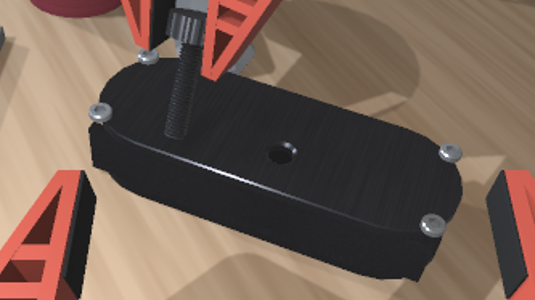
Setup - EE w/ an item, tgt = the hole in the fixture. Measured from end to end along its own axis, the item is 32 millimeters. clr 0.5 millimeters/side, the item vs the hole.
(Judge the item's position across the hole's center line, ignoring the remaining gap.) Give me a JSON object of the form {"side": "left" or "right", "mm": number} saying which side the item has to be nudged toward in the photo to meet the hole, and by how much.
{"side": "right", "mm": 27.9}

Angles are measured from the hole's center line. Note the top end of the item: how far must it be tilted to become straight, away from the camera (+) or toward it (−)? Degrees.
-26°

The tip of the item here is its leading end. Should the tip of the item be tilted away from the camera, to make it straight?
Yes

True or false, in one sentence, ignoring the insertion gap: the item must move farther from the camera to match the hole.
False, it must not move farther from the camera.

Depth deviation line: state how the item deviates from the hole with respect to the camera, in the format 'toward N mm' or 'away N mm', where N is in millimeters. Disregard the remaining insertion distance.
away 1.3 mm

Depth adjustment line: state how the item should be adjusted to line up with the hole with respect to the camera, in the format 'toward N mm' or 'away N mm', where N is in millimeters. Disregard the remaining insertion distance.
toward 1.3 mm

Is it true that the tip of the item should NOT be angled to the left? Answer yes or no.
yes

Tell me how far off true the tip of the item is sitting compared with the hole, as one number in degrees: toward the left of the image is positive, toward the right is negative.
7°

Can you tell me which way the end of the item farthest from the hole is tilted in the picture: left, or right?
Right
